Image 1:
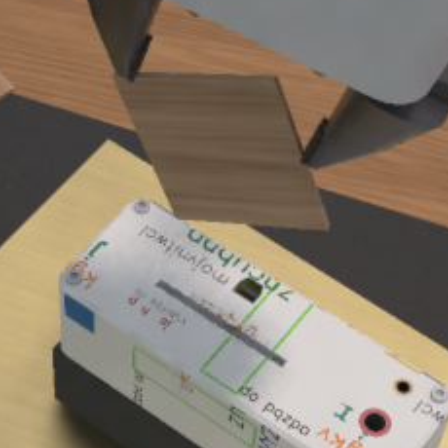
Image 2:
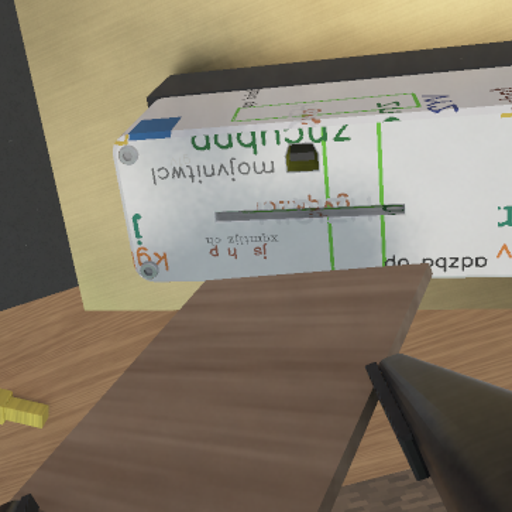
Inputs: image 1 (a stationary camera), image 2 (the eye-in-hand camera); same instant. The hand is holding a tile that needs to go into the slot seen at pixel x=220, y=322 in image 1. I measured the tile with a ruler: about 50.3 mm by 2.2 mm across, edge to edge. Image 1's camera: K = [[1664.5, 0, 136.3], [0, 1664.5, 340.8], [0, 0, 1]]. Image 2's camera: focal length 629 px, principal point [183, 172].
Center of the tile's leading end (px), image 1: [251, 222]
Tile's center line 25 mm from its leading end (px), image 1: [228, 165]
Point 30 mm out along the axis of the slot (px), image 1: [226, 270]
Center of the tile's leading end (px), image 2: [305, 276]
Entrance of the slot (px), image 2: [306, 213]
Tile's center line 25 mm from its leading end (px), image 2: [248, 359]
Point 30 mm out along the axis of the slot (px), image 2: [301, 268]
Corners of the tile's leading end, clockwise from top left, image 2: [206, 279], [429, 262], [433, 273], [210, 288]
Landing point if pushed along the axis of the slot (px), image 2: [312, 185]
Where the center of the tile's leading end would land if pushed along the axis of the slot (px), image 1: [240, 308]

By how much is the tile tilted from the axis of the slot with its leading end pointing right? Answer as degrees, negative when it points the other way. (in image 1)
20

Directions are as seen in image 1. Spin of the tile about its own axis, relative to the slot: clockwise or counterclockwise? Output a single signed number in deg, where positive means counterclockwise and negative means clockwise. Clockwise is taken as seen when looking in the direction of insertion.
17

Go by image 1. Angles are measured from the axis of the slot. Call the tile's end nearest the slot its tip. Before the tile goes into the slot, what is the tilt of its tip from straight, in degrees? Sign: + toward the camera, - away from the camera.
+6°

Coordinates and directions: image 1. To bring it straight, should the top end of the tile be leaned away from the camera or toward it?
Lean it 6 degrees toward the camera.

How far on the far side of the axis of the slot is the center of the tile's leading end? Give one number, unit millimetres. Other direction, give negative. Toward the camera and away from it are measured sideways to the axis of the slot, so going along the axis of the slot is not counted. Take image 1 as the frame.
6.1

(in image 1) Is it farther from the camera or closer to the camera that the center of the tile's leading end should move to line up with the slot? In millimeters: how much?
6.1 mm closer

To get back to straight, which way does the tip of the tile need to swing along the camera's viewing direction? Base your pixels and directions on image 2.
Away from the camera

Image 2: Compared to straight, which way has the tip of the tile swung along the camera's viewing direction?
Toward the camera
